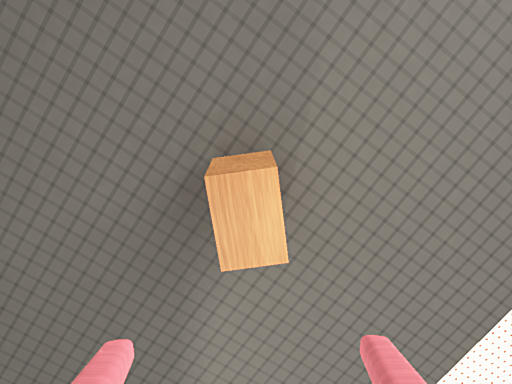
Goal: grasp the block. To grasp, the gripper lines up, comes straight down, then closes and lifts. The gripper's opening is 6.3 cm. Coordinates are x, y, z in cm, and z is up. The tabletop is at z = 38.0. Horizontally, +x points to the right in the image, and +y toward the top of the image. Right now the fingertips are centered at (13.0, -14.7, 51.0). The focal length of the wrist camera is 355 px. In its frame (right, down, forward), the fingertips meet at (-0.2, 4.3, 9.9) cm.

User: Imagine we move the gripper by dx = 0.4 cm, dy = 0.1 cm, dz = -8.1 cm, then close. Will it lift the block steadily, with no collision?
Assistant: No

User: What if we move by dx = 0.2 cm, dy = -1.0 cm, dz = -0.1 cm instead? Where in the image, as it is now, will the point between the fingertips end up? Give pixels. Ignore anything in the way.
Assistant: (255, 376)

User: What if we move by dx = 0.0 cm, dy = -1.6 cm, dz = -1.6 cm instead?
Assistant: (247, 354)
